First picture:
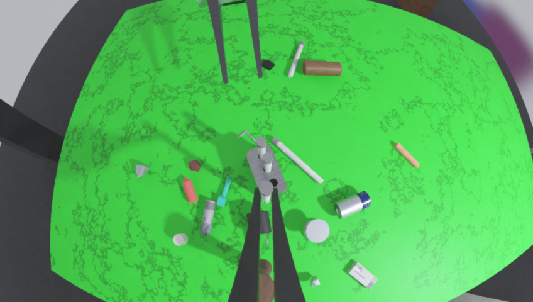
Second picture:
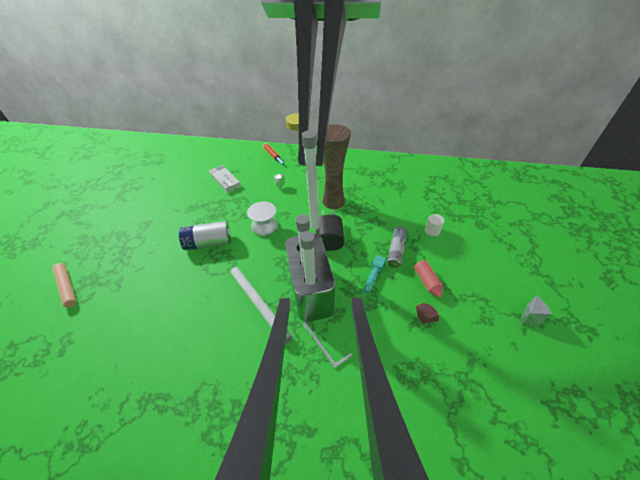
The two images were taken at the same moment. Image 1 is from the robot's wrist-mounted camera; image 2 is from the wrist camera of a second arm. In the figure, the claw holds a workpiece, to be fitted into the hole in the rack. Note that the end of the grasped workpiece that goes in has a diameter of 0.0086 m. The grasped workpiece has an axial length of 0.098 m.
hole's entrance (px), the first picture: [273, 182]
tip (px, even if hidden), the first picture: [266, 200]
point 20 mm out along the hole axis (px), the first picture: [273, 180]
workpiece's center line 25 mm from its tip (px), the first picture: [266, 197]
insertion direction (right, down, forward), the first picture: [0.01, 0.31, 0.95]
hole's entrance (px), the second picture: [302, 247]
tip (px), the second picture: [315, 226]
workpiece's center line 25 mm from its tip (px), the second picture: [313, 207]
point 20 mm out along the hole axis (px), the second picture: [301, 232]
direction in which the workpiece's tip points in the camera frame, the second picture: [0.03, 0.67, 0.74]
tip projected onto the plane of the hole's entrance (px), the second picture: [315, 231]
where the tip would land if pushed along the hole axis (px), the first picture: [266, 200]
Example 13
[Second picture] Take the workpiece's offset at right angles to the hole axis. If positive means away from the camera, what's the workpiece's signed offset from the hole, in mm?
+20 mm
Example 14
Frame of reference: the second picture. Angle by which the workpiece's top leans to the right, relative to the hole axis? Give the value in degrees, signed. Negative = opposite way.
-1
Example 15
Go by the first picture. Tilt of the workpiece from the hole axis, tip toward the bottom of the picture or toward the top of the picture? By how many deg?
1° down
